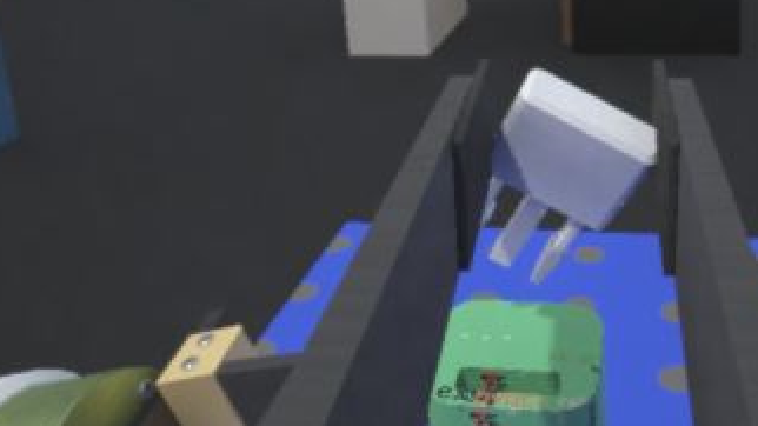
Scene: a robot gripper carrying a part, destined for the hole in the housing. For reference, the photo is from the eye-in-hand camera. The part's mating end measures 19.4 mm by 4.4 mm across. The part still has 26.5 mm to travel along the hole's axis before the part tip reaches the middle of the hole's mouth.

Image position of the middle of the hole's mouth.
(508, 380)

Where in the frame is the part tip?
(502, 254)

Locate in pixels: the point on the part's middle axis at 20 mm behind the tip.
(536, 202)

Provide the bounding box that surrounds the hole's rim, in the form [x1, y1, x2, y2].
[455, 366, 561, 395]

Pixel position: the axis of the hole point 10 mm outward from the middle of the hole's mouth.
(504, 341)

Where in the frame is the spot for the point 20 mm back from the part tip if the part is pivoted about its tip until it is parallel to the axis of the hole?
(493, 165)

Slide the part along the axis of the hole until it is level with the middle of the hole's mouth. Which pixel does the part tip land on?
(512, 361)

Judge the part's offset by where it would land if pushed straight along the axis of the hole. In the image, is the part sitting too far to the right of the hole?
Yes

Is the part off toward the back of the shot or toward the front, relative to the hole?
Toward the back

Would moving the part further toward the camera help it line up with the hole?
Yes

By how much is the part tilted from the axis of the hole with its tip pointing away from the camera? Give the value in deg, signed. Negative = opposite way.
27

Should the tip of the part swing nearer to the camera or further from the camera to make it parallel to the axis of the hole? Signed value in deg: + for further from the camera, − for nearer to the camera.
-27

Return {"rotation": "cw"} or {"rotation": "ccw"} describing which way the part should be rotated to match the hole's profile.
{"rotation": "ccw"}

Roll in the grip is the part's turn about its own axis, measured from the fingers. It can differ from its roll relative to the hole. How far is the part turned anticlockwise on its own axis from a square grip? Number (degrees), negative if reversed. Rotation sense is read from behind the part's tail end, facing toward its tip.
-17

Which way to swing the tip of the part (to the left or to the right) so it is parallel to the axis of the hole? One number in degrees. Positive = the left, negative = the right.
-20

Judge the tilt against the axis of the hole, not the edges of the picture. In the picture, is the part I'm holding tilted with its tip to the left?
Yes

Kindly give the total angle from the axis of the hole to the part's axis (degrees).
33
